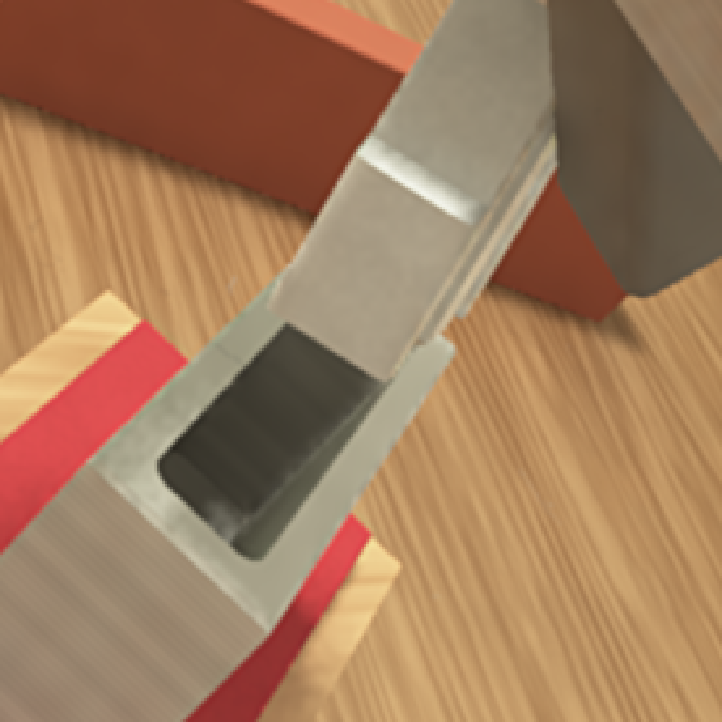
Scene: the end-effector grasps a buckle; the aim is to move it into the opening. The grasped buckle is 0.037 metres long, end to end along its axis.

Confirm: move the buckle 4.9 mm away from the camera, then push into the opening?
Not yet. Tilt the buckle's top 13° right and 15° towards the camera, pivoting on its leading end. Turn it 4° counterclockwise, as seen from its top. Then make that move, and push it straight in.

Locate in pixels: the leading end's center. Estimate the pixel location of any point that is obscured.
[379, 310]

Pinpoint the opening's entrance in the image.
[305, 393]

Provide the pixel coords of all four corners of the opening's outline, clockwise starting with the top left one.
[343, 261], [423, 337], [255, 570], [148, 469]

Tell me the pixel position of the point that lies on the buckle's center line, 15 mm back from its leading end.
[506, 101]

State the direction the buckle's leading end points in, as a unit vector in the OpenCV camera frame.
[-0.52, 0.86, -0.03]

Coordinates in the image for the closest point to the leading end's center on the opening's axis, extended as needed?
[407, 287]

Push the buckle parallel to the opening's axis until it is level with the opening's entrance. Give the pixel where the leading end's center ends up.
[274, 420]

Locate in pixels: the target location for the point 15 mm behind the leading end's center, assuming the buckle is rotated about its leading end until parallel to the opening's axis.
[538, 144]
